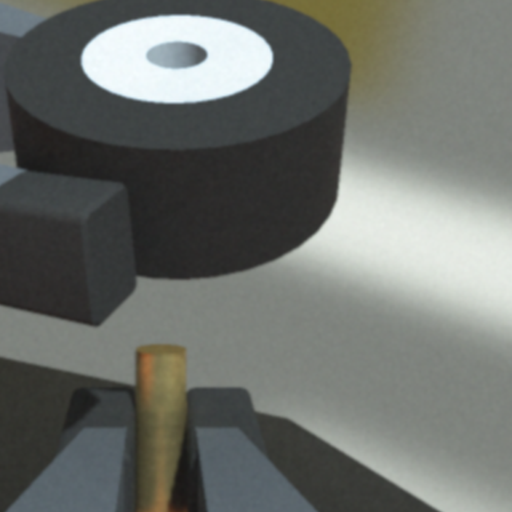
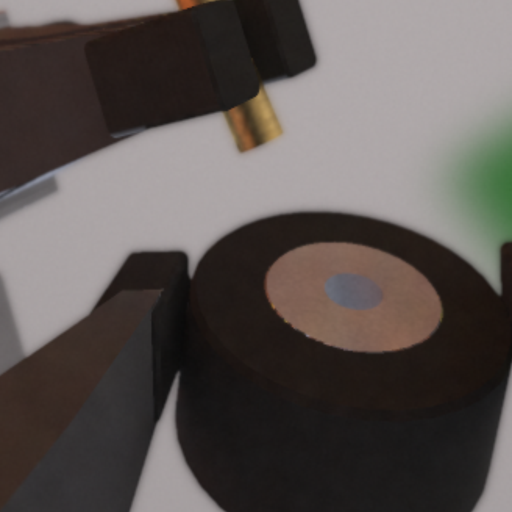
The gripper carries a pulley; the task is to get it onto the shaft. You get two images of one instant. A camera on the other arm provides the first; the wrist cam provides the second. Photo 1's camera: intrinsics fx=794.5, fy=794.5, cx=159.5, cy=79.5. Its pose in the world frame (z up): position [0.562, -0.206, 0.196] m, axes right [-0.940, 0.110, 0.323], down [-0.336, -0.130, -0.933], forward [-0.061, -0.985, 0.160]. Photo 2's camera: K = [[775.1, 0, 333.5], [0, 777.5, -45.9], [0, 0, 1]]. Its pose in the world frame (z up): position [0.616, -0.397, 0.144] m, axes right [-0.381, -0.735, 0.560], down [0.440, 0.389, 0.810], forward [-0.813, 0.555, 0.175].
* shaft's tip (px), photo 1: (161, 349)
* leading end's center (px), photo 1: (178, 174)
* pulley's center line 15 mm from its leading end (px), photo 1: (177, 82)
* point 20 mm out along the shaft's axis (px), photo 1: (161, 201)
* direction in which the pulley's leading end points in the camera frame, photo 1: [0.02, 0.88, 0.48]
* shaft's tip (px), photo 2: (261, 143)
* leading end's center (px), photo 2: (353, 291)
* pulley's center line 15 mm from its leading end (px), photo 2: (337, 385)
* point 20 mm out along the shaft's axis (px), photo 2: (319, 278)
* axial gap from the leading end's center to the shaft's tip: 24 mm
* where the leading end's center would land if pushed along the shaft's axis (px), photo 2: (285, 131)
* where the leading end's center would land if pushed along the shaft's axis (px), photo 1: (179, 345)
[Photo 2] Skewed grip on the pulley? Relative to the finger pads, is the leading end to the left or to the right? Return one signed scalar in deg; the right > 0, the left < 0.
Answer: 10
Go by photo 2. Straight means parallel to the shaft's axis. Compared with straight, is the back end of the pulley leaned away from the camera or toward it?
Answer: Away from the camera
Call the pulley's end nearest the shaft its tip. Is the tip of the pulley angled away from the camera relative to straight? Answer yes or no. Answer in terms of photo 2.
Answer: no
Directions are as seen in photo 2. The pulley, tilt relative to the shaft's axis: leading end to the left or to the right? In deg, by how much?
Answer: right, 29°
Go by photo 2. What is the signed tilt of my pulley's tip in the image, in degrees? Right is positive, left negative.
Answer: 29°
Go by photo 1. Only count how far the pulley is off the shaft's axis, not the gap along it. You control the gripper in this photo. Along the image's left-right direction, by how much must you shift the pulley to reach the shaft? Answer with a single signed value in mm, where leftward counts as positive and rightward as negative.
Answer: +2 mm
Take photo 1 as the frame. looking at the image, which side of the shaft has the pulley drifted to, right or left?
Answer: right
